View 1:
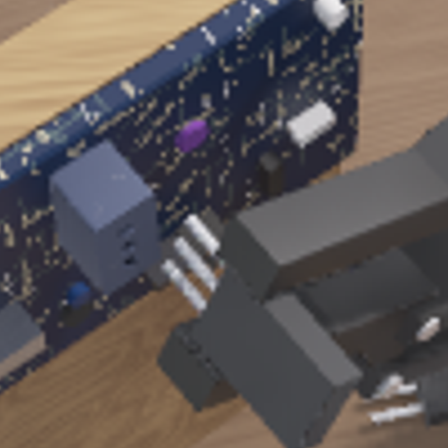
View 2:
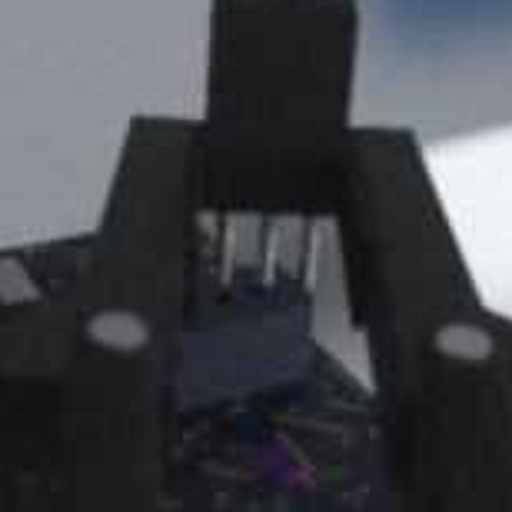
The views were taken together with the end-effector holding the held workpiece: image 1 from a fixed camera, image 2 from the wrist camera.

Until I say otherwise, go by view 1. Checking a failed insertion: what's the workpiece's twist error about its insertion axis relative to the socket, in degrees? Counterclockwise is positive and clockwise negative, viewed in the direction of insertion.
-29°

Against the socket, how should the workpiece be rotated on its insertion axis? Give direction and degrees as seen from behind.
Anticlockwise 29°

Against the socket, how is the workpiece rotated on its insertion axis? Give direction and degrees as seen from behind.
Clockwise 29°

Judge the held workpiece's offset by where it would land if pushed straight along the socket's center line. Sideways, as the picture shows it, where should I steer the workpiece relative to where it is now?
Further left

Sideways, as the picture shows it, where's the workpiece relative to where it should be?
Too far right
